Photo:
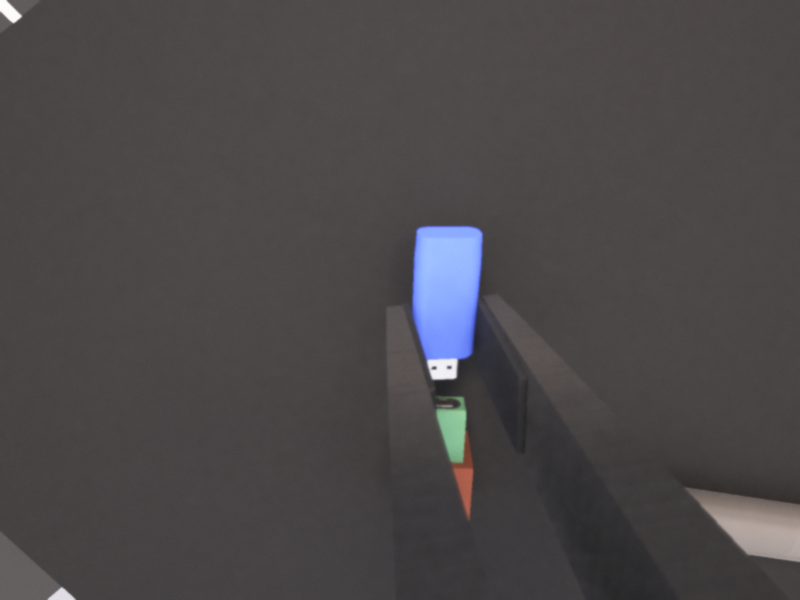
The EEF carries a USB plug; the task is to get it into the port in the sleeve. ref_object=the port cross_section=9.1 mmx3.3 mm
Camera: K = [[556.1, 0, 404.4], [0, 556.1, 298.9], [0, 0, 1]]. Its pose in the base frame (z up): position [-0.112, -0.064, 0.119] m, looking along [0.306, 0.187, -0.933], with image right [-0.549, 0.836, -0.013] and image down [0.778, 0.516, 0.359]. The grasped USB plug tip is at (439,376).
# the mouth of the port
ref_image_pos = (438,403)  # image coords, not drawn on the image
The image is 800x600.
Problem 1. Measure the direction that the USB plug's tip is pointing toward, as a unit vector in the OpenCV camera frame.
[-0.03, 0.91, 0.42]
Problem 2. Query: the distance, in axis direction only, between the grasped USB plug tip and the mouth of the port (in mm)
7.1 mm
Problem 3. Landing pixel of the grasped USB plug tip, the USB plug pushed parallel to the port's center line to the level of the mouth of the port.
(438,402)
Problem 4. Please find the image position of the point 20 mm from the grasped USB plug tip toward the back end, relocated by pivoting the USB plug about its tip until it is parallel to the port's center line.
(443,298)
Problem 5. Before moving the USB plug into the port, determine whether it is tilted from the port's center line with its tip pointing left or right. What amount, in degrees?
left, 1 degree
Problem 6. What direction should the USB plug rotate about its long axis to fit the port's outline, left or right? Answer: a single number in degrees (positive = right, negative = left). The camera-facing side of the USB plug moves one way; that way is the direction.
-8
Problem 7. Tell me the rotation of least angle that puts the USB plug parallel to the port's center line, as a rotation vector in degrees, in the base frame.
[2, -3, 1]
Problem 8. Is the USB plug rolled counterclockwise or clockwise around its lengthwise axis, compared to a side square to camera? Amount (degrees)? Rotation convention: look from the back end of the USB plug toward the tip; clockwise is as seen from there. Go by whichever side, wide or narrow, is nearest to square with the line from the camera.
counterclockwise, 13 degrees
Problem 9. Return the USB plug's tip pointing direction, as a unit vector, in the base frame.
[0.85, 0.52, -0.07]
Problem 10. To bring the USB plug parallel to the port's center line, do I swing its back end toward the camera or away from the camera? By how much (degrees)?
away, 4 degrees
